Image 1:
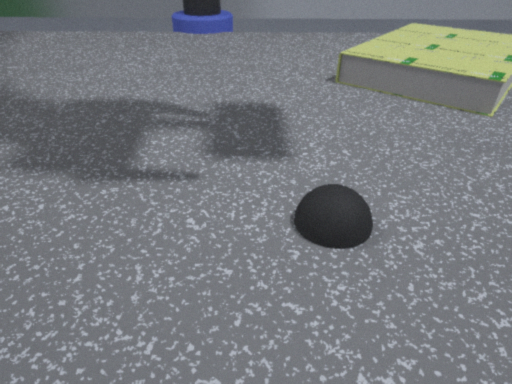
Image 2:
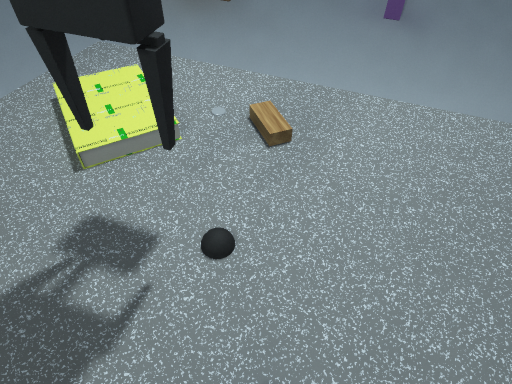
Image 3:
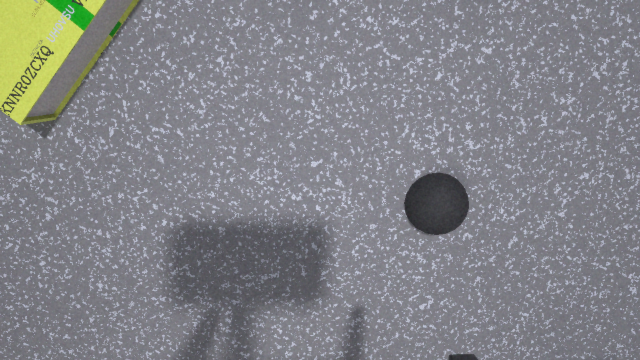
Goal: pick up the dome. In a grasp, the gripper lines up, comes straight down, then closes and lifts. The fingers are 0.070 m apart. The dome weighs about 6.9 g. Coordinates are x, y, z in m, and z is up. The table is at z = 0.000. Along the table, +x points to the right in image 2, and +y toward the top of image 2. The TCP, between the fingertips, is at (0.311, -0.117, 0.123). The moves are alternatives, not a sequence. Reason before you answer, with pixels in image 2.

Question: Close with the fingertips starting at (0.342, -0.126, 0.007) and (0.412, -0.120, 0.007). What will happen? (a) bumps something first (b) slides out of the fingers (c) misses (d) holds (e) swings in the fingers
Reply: Open fingertips: (183, 234) and (251, 230)
Their height above the table: 0.007 m
Way in: clear.
The fingers overlap it by 0.009 m from their tips.
They meet a corner or a slope.
That's too steep for friction to hold.
Answer: b

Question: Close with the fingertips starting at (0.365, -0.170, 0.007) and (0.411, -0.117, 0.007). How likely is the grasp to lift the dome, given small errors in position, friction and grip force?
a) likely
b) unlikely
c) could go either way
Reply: Open fingertips: (201, 271) and (250, 228)
Their height above the table: 0.007 m
Way in: clear.
The fingers overlap it by 0.008 m from their tips.
They meet a corner or a slope.
That's too steep for friction to hold.
Answer: b
